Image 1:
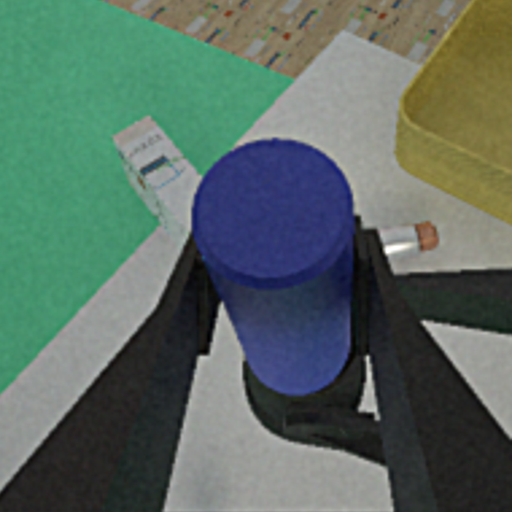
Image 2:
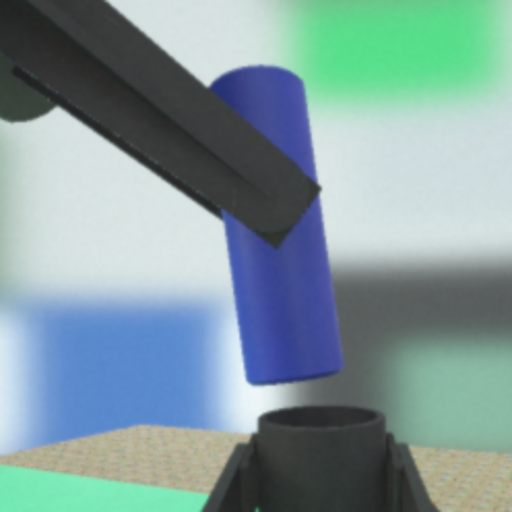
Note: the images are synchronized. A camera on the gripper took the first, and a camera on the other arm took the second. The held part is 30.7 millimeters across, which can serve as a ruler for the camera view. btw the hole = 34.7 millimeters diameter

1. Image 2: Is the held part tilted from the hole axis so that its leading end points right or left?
right
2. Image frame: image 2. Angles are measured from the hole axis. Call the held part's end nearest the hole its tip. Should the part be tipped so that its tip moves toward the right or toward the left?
Its tip should move toward the left.
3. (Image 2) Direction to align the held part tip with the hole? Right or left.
right
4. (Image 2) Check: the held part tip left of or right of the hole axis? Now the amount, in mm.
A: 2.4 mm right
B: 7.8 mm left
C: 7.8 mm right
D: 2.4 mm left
B
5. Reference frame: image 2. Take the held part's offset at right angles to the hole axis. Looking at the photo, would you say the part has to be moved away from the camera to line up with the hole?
No
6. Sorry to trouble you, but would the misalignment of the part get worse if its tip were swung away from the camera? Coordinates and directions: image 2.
No
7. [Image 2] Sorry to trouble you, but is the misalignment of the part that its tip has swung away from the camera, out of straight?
No
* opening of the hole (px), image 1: [305, 329]
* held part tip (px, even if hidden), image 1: [297, 339]
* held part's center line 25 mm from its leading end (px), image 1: [292, 313]
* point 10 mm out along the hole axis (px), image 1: [305, 315]
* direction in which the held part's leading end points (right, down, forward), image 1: [0.05, 0.57, 0.82]
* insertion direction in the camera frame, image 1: [0.00, 0.67, 0.75]
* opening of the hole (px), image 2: [321, 415]
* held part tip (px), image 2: [295, 378]
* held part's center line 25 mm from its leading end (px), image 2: [284, 298]
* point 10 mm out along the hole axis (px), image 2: [321, 383]
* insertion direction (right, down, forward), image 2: [0.01, 1.00, 0.04]
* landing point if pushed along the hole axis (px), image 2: [296, 414]
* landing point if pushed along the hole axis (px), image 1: [297, 354]
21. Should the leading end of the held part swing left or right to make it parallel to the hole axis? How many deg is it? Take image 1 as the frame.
3 degrees left
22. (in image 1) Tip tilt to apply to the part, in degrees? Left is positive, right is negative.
+3°
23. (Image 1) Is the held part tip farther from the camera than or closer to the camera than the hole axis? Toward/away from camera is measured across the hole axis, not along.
closer
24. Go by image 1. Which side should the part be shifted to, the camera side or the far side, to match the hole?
The far side, 7.7 mm.
